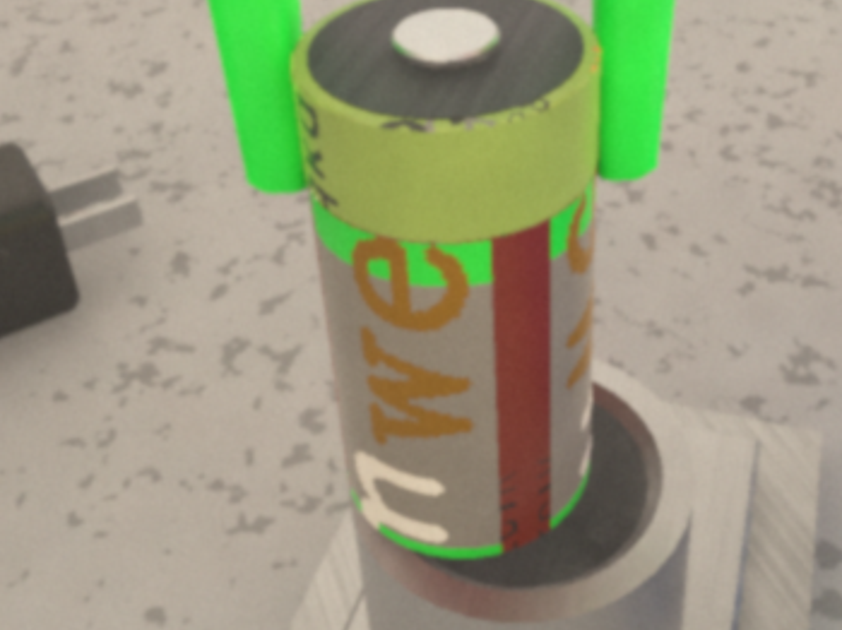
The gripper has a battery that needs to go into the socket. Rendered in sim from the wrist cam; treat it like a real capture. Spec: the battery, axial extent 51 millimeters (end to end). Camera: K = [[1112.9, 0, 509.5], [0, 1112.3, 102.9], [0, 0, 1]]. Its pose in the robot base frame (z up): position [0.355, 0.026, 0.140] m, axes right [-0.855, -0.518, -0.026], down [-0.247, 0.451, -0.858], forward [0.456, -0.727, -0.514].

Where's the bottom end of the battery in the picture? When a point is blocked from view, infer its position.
(468, 455)
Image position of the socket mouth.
(521, 466)
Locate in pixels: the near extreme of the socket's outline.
(529, 577)
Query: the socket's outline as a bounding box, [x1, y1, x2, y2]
[395, 376, 648, 576]
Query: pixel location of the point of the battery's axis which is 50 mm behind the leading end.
(445, 45)
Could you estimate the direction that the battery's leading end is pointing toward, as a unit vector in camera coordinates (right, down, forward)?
[0.02, 0.86, 0.52]
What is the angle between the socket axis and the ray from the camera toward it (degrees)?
41°
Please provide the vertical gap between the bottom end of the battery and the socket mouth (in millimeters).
0.2 mm
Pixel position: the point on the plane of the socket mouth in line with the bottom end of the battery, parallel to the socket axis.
(468, 457)
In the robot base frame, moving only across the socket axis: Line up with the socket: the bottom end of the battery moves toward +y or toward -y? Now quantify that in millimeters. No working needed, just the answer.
-y, 1.7 mm
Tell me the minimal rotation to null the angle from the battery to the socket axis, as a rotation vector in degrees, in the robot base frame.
[0, 0, 0]
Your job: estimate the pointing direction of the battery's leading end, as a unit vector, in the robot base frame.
[0.01, 0.00, -1.00]
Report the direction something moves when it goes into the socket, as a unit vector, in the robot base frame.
[0.00, 0.00, -1.00]
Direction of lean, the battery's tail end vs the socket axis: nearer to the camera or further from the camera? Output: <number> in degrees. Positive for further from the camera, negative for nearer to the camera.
0
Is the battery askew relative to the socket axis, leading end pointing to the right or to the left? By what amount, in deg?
0°
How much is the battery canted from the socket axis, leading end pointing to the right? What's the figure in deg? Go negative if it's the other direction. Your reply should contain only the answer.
0
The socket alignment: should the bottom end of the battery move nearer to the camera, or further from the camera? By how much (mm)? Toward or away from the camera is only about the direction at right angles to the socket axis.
Nearer, 1.7 mm
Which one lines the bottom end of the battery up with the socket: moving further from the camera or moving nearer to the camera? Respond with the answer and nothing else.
Nearer
